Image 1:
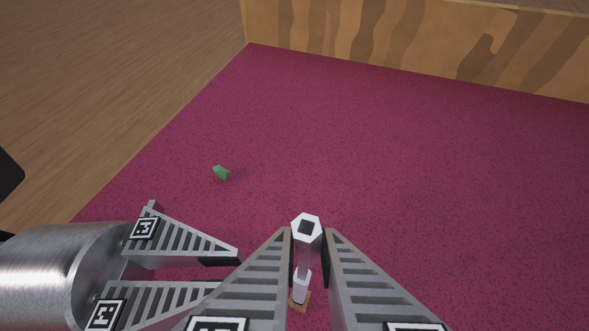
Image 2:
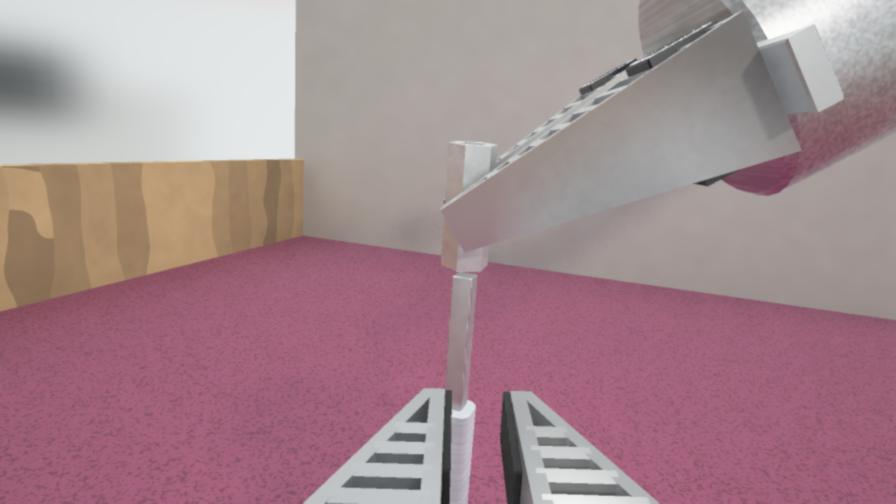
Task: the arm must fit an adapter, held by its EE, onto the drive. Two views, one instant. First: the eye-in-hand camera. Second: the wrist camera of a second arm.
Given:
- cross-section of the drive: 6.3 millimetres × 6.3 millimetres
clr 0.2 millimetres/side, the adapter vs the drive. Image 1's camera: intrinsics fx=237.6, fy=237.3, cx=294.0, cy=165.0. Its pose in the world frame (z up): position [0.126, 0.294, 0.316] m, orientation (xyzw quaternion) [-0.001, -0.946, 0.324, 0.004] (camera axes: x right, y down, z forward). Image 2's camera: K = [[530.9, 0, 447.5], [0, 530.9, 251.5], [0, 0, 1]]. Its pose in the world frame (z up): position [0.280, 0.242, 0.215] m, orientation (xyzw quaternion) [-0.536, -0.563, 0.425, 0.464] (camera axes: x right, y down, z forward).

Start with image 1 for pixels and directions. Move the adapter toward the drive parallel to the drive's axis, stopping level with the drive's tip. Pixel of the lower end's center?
(308, 255)
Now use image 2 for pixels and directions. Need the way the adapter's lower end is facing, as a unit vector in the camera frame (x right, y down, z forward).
[-0.06, 0.96, 0.28]
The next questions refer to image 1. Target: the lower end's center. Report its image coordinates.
(308, 254)
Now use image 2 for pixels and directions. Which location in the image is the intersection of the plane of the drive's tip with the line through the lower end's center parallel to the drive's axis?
(463, 273)
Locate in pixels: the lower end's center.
(464, 265)
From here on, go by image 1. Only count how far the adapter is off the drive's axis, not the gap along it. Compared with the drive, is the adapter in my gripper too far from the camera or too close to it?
It's too far from the camera.
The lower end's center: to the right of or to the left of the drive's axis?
Right
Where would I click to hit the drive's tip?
(305, 256)
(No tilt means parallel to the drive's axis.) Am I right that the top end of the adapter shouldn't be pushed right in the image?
No
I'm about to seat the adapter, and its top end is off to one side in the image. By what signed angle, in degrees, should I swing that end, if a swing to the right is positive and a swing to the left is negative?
4°
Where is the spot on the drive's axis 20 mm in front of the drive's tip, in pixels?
(306, 244)
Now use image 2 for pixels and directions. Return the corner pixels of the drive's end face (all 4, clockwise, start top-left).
(452, 275), (458, 271), (477, 274), (471, 278)
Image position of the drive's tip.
(465, 275)
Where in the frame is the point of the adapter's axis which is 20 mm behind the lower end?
(468, 203)
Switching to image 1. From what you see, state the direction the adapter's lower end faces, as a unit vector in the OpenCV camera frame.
[0.07, 0.61, 0.79]
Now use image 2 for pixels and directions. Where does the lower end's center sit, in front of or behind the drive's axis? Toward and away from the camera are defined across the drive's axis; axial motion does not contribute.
Behind
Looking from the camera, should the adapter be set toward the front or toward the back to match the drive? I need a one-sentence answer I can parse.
It should be set toward the front.
